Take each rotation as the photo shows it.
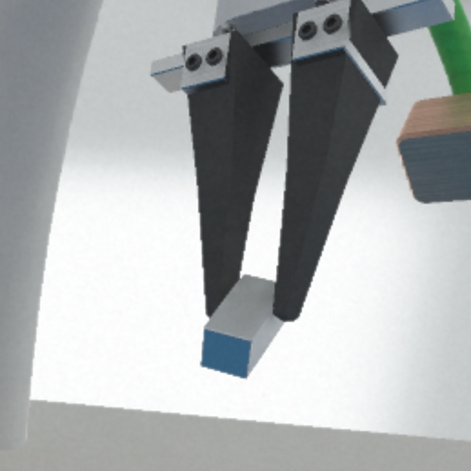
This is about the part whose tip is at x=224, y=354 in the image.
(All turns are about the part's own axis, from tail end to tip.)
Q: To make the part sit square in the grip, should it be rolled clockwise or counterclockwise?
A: Counterclockwise
